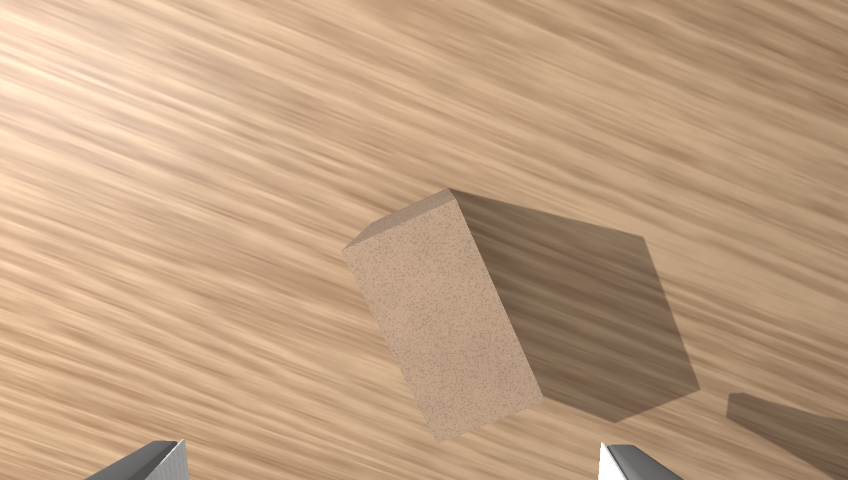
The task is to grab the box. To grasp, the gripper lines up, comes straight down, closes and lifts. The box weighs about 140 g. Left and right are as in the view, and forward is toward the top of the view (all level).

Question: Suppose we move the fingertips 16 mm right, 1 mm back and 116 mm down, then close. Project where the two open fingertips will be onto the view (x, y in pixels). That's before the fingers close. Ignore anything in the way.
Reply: (347, 308) and (540, 309)

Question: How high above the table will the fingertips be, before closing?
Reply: 75 mm

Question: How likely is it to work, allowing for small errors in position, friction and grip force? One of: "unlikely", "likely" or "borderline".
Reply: likely

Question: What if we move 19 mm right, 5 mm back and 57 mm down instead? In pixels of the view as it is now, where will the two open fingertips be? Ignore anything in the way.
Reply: (325, 372) and (589, 374)

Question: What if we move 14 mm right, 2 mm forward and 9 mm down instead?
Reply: (258, 437) and (639, 440)

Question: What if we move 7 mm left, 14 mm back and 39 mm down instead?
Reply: (238, 421) and (529, 423)

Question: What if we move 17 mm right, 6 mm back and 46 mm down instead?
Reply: (311, 389) and (593, 391)

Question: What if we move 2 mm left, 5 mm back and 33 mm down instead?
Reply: (242, 407) and (550, 409)

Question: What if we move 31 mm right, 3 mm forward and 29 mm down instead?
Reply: (341, 390) and (665, 392)
